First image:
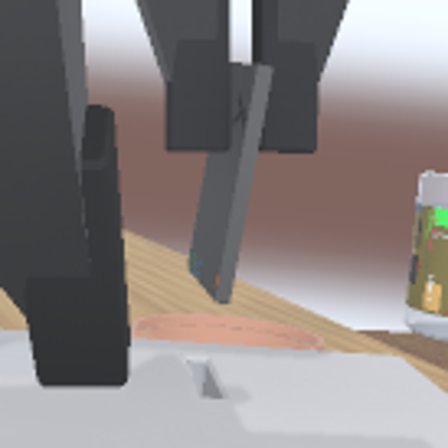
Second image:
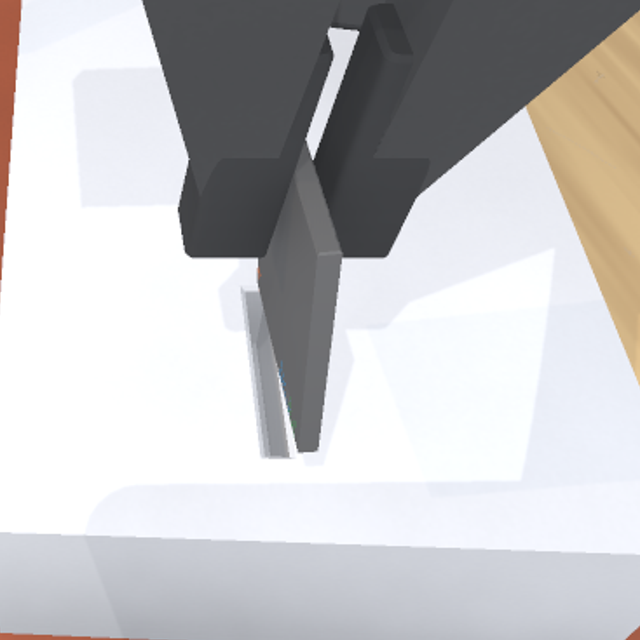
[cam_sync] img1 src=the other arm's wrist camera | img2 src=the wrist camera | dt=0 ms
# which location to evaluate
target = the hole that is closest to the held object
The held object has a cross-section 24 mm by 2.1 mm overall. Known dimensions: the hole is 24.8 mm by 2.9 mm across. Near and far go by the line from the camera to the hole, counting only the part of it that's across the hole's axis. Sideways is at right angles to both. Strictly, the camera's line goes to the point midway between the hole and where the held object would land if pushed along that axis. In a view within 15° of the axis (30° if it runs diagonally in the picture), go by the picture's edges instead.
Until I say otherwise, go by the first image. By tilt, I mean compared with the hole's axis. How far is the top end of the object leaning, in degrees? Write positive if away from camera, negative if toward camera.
-2°
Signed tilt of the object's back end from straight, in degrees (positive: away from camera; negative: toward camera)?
-2°
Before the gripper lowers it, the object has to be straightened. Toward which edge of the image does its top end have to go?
Left
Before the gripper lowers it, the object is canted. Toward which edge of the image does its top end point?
Right
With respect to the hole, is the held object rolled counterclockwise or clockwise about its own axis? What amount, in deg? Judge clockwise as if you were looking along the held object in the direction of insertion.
counterclockwise, 4 degrees
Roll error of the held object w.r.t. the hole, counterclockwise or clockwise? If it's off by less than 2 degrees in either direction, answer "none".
counterclockwise
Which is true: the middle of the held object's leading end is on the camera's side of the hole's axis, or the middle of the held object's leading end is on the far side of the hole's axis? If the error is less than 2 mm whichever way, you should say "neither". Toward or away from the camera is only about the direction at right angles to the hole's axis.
far side
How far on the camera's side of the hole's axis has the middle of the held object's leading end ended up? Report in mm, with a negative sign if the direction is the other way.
-6.9
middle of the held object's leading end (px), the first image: (206, 286)
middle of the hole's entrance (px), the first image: (204, 375)
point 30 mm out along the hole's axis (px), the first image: (224, 158)
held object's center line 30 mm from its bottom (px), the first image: (244, 77)
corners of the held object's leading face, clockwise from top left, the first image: (186, 269), (200, 271), (229, 305), (214, 302)
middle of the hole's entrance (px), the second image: (266, 366)
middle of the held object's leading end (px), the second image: (285, 361)
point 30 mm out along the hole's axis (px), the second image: (301, 208)
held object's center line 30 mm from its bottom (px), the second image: (299, 173)
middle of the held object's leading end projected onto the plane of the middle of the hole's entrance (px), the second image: (272, 414)
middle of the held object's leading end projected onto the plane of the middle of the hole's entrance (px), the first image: (199, 364)
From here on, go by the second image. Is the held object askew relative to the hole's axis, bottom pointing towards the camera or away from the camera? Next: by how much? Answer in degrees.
towards, 1 degree
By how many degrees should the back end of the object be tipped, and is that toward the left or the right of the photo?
5°, toward the right.
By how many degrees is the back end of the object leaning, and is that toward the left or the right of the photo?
5°, toward the left.
